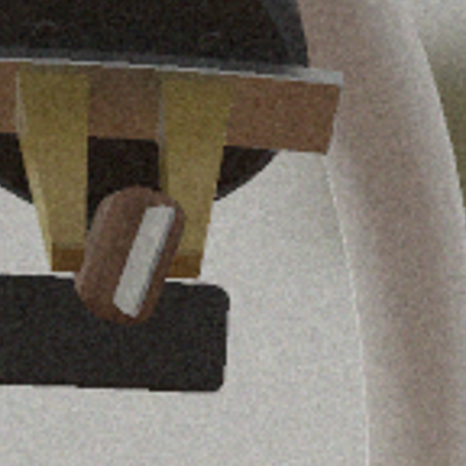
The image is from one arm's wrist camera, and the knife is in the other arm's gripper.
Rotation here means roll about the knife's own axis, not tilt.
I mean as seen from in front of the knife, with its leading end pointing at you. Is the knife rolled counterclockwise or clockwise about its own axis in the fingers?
Clockwise
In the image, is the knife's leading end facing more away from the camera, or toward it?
Toward
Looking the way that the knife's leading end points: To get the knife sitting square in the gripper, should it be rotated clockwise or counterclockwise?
Clockwise
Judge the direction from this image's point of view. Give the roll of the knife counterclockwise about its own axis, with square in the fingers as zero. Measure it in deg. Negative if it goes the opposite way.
-16
